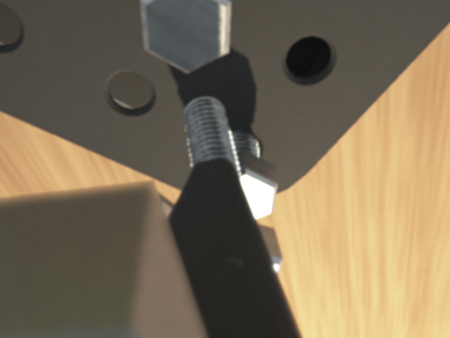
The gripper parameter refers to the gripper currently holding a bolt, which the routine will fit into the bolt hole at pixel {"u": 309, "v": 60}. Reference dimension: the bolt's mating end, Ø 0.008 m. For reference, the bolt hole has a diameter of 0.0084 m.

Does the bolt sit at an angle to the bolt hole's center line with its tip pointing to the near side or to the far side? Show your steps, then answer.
If it were straight, the bolt would be seen about 33° from end-on
It's seen about 39° from end-on
Its tail end leans 39 - 33 = 6° to the far side, so its tip points to the near side
Answer: Near side
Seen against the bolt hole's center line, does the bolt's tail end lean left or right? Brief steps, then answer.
Tip at (204,112)
10 mm back along its center line: (211,149)
If it were straight, that would be at (203,145)
The difference has a component of 6.6 px right
At about 5.66 px/mm, that's 6.6 / 5.66 = 1.2 mm
Its tail end leans asin(1.2 / 10) = 7° that way, so its tip points left
Answer: Right
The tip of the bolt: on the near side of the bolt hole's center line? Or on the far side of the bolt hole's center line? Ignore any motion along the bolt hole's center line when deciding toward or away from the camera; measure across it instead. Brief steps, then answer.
Tip at (204,112), bolt hole at (309,60)
Gap along the axis ≈ 4.5 mm
Pushed straight in, it lands at (204,99)
Its miss has a component of 22.7 px to the far side
Scale that way ≈ 4.85 px/mm
Offset = 22.7 / 4.85 = 4.7 mm
Answer: Far side
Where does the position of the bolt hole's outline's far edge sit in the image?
(309,81)
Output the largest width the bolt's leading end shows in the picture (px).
41 px
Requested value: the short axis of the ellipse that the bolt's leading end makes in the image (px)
33 px
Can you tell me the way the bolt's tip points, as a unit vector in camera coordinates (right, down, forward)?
[-0.16, -0.80, 0.57]
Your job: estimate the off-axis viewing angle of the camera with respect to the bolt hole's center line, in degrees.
29°
